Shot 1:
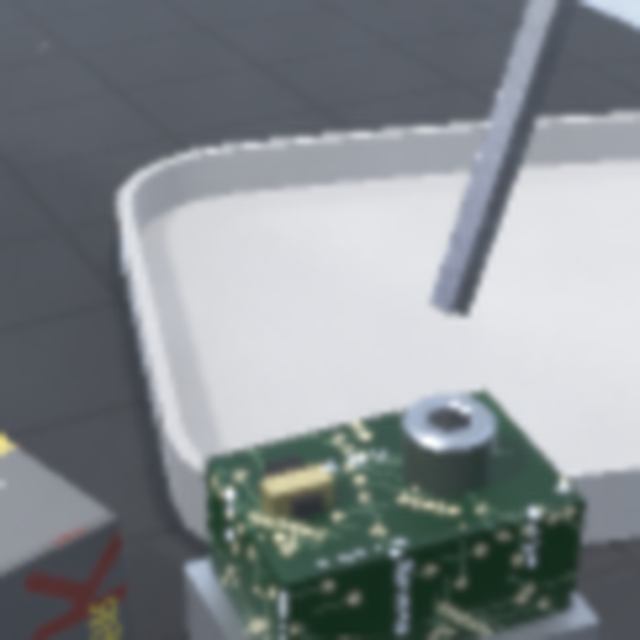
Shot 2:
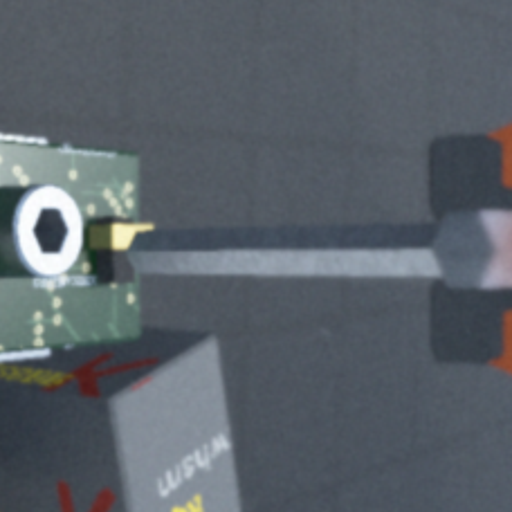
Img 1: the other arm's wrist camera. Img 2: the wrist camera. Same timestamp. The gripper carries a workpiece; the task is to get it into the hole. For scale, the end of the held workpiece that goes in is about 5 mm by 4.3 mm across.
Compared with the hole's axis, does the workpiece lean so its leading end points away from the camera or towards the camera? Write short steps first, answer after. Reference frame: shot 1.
If it were straight, the workpiece would be seen about 59° from end-on
It's seen about 68° from end-on
Its tail end leans 68 - 59 = 9° away from the camera, so its leading end points towards the camera
So: Towards

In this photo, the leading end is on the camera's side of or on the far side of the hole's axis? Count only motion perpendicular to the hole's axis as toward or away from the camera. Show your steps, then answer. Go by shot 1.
Shot 1: leading end at [448, 307], hole at [449, 417]
Shot 2: leading end at [144, 251], hole at [51, 230]
Let g be the gap along the axis, d the offset away from shot 1's camera, and s the offset to the right in shot 1
s ≈ -0.7 mm
In shot 1 it looks 11.5 mm out along the axis: 0.82 g + 0.57 d = 11.5
In shot 2 it looks 2.3 mm across the axis (down is positive): 0.86 d - 0.51 s = 2.3
Solving: g = 12.5 mm, d = 2.3 mm
So: Far side

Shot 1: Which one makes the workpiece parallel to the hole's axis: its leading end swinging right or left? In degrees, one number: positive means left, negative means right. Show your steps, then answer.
Leading end at [448, 307]
30 mm back along its center line: [540, 39]
If it were straight, that would be at [462, 39]
The difference has a component of 78.4 px right
At about 10.5 px/mm, that's 78.4 / 10.5 = 7.5 mm
Its tail end leans asin(7.5 / 30) = 14° that way, so its leading end points left
So: -14

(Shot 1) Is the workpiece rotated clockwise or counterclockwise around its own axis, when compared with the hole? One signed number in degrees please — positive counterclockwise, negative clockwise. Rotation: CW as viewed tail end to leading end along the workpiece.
0
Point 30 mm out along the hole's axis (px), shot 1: [463, 165]
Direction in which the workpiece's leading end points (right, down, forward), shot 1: [-0.26, 0.77, 0.58]
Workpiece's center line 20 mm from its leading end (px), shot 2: [274, 250]
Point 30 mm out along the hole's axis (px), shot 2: [296, 225]
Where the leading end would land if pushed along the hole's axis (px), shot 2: [48, 252]
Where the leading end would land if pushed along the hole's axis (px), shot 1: [443, 405]

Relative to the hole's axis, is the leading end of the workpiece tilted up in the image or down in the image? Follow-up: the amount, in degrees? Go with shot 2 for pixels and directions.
0°

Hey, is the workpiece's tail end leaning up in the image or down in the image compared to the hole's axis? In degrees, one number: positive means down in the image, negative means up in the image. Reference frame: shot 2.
0
